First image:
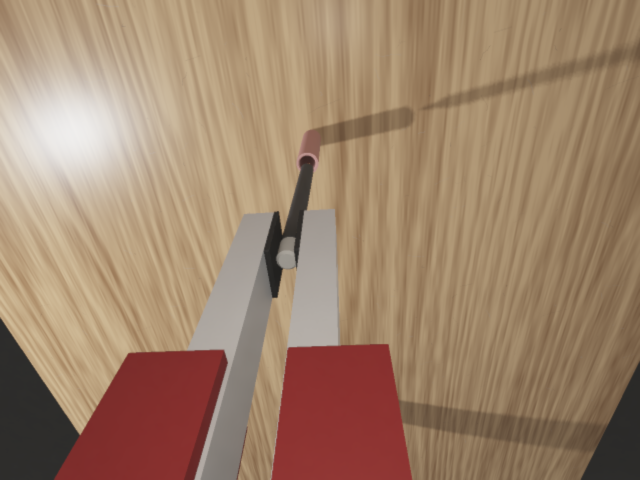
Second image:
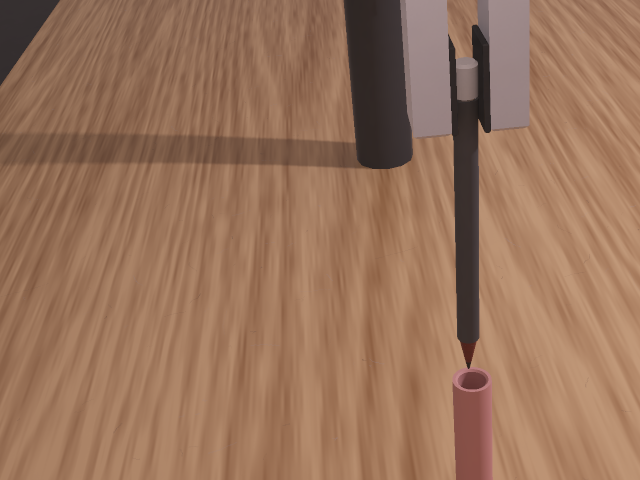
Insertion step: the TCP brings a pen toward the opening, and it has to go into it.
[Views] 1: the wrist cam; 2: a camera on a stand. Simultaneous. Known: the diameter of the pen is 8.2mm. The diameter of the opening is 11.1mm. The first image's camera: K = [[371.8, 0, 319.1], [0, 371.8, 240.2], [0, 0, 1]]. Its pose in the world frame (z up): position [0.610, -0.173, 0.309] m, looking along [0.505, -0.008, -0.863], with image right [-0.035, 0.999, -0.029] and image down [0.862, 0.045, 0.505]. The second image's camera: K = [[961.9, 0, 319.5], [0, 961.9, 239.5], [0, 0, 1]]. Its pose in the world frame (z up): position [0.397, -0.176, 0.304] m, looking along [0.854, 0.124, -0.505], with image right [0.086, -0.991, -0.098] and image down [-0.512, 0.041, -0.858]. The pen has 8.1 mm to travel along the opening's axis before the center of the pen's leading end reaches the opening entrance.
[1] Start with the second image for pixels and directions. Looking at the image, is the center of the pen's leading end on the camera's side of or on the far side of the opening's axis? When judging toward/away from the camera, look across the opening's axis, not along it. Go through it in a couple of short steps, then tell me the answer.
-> The second image: leading end at (468, 368), opening at (471, 379)
The first image: leading end at (308, 162), opening at (307, 163)
Let g be the gap along the axis, d the offset away from the second image's camera, and s the offset to the right in the second image
s ≈ -1.2 mm
In the second image it looks 4.1 mm out along the axis: 0.78 g + 0.63 d = 4.1
In the first image it looks -0.7 mm out along the axis: 0.32 g + 0.94 d + 0.11 s = -0.7
Solving: g = 7.9 mm, d = -3.3 mm
Final answer: Camera's side
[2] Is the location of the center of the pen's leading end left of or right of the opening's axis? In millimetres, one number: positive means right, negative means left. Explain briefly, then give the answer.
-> Leading end at (468, 368), opening at (471, 379)
Gap along the axis ≈ 8.1 mm
Pushed straight in, it lands at (469, 384)
Its miss has a component of 3.1 px left
Scale that way ≈ 2.61 px/mm
Offset = 3.1 / 2.61 = 1.2 mm
Final answer: -1.2
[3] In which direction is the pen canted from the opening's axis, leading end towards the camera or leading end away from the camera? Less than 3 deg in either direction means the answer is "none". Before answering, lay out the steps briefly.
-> If it were straight, the pen would be seen about 52° from end-on
It's seen about 50° from end-on
Its tail end leans 52 - 50 = 2° towards the camera, so its leading end points away from the camera
Final answer: none
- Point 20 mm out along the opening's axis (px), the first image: (305, 173)
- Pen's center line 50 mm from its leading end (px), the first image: (302, 189)
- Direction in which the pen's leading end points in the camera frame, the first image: [0.04, -0.47, 0.88]
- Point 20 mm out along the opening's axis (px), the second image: (470, 337)
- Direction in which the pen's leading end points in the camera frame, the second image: [0.09, 0.84, 0.54]
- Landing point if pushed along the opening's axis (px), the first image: (309, 158)
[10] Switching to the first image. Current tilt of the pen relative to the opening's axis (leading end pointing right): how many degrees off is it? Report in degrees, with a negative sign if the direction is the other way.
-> 1
